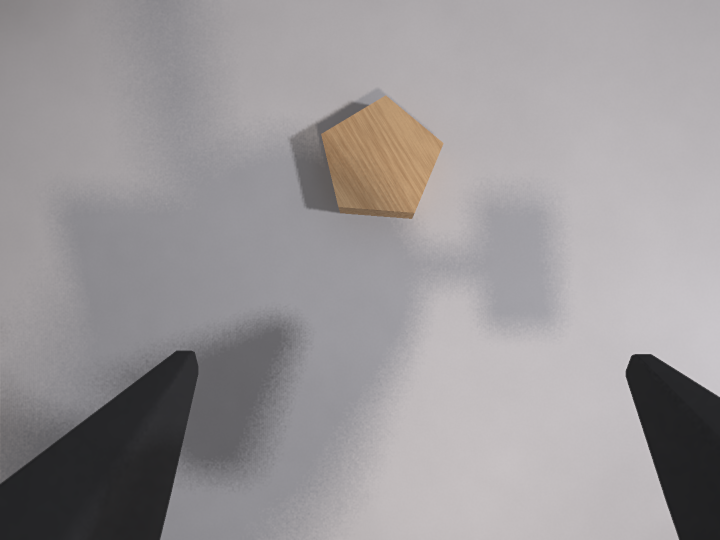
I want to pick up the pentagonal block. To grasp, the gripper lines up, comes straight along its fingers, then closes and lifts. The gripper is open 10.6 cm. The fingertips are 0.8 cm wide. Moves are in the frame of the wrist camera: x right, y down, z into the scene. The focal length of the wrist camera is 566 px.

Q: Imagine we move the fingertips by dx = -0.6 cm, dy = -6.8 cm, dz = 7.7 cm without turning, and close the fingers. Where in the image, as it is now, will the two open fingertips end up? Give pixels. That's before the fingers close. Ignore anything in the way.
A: [239, 150] and [516, 150]

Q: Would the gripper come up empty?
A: Yes

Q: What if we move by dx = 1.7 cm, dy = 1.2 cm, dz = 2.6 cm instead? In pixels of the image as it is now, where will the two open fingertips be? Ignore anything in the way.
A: [281, 385] and [646, 388]
